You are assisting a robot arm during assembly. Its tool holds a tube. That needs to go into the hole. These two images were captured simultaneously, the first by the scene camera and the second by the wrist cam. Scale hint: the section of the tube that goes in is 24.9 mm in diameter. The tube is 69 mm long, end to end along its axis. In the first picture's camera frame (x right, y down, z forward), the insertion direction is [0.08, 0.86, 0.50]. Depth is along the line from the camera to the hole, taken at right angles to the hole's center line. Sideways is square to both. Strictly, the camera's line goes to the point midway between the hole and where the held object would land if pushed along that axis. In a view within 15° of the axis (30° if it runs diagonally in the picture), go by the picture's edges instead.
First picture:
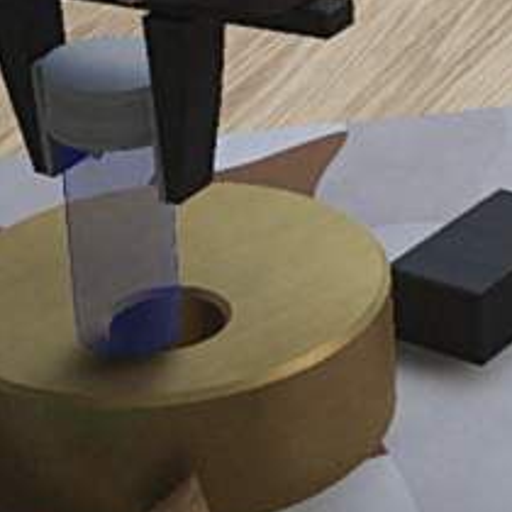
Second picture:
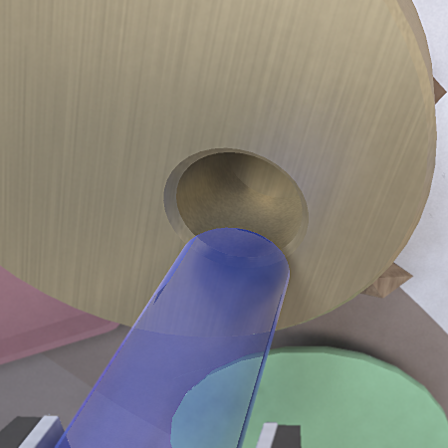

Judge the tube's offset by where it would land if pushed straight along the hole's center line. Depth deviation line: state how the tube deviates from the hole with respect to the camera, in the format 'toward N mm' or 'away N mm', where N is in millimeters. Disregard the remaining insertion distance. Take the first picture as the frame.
toward 10.3 mm
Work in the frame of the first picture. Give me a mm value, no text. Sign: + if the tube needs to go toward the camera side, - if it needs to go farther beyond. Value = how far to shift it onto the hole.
-10.3
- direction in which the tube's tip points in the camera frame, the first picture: [0.02, 0.84, 0.54]
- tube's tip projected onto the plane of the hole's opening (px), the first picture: (130, 343)
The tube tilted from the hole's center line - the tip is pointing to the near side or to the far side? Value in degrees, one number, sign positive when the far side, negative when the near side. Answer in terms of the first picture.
3
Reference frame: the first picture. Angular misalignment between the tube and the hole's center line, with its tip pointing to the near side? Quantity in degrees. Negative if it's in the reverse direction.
-3
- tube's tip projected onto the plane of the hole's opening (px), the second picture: (241, 260)
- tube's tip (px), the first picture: (128, 331)
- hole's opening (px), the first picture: (165, 317)
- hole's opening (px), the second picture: (237, 211)
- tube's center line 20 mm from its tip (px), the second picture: (206, 335)
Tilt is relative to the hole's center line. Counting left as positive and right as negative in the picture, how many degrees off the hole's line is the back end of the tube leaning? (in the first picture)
-3°
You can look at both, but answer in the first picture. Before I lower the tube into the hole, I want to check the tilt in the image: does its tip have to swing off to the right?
Yes
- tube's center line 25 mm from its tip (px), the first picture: (122, 239)
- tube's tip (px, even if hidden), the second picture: (236, 268)
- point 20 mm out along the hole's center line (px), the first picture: (156, 244)
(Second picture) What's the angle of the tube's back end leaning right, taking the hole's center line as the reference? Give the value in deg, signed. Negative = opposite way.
4
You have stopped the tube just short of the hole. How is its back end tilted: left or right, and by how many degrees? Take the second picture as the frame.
Right, 4°
